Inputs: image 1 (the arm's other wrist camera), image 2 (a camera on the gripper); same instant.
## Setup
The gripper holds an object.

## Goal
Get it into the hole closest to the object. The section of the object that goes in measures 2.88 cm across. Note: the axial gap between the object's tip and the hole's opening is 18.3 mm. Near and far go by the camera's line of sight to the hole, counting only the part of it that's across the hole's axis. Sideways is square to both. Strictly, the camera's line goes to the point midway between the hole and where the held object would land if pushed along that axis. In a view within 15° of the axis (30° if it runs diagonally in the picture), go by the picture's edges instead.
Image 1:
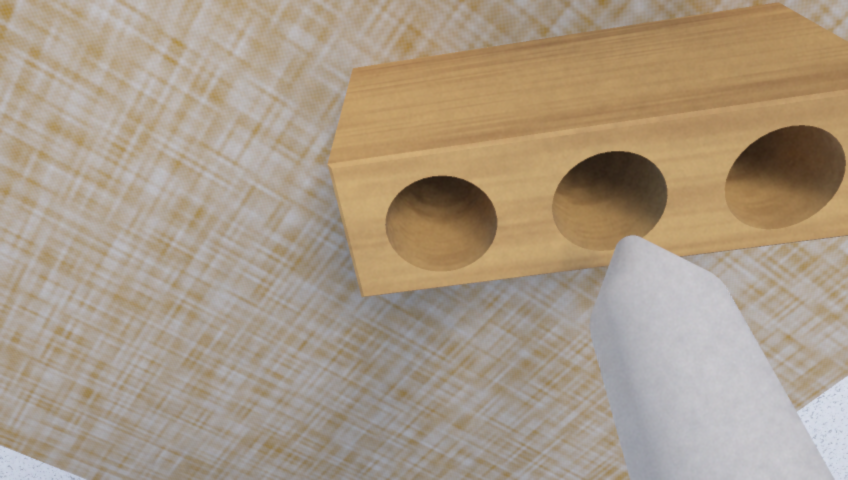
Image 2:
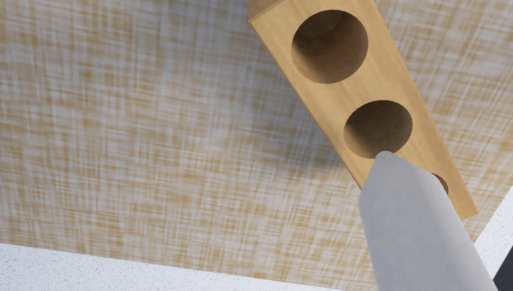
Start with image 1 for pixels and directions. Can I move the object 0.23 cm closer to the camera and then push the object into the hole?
Yes. It's already straight, so go ahead.
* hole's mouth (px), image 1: [609, 203]
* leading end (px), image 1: [630, 248]
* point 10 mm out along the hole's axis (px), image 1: [618, 222]
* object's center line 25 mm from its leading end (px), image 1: [658, 316]
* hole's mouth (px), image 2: [377, 130]
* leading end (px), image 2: [384, 158]
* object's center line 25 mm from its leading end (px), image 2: [399, 199]
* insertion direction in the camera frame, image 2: [0.01, -0.54, 0.84]
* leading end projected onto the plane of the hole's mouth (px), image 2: [374, 134]
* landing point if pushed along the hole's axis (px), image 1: [612, 209]
